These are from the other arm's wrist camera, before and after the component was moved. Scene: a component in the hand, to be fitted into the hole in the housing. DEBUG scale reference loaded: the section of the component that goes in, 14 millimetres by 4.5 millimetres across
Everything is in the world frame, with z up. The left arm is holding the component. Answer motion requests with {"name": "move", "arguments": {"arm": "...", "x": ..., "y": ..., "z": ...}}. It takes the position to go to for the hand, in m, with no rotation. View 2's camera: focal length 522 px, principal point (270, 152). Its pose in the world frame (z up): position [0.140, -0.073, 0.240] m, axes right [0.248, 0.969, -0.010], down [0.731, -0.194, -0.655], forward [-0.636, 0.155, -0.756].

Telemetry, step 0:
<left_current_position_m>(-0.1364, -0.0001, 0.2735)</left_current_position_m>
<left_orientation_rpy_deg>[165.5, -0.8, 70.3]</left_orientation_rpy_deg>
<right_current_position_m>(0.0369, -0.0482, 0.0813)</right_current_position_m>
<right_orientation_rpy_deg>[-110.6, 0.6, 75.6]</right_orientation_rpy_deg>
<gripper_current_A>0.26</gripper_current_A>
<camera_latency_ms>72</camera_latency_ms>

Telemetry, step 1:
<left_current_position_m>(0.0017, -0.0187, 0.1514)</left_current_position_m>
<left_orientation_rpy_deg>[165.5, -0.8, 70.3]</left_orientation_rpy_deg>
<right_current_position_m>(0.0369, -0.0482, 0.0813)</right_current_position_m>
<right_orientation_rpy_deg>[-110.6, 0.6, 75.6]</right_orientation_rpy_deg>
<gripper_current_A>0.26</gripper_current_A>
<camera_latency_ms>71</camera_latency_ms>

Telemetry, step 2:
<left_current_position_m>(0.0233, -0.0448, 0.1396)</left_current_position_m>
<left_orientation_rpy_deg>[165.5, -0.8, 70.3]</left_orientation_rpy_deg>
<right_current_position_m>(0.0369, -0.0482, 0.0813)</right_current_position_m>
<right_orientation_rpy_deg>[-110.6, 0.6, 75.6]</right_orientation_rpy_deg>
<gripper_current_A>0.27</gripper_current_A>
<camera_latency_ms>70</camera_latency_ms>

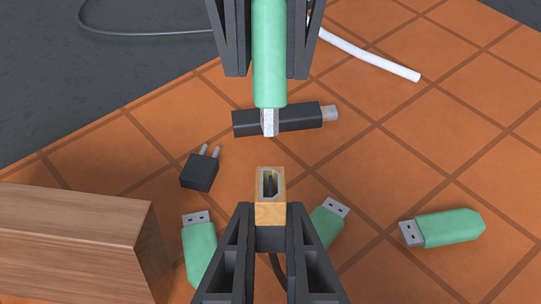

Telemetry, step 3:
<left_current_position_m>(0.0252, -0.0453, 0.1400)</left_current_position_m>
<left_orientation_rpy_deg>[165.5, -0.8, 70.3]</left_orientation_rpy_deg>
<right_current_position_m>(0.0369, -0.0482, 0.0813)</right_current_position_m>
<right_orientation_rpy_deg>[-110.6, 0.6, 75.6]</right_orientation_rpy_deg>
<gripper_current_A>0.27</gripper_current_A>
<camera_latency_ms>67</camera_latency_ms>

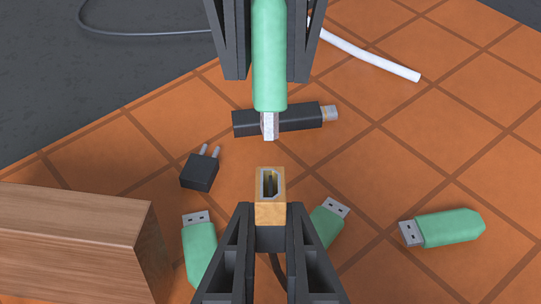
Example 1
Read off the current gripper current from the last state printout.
0.27 A

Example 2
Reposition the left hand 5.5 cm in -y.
{"name": "move", "arguments": {"arm": "left", "x": 0.0252, "y": -0.1003, "z": 0.1400}}
